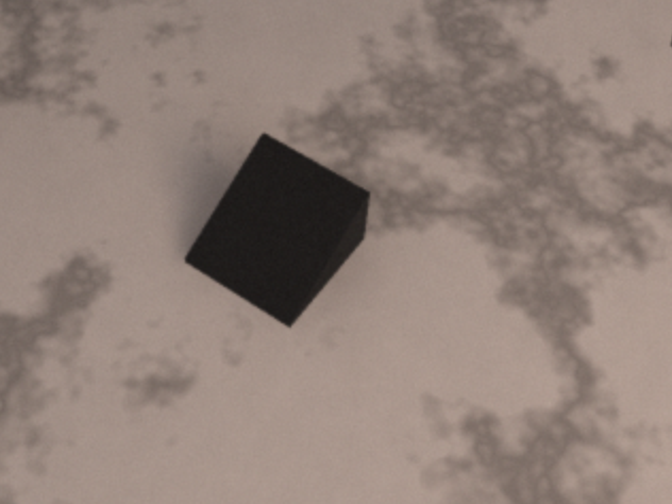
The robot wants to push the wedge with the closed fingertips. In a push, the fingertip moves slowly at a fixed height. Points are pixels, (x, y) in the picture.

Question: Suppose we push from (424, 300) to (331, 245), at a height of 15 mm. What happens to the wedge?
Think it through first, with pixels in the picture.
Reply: In the picture, it goes mostly left.
The center of mass is at (286, 222). Projected to the push's height, it's at (287, 218).
The push's line passes through the center of mass.
Pushing left, through the center of mass, slides it with almost no turn.
Answer: It slides along with almost no turn.
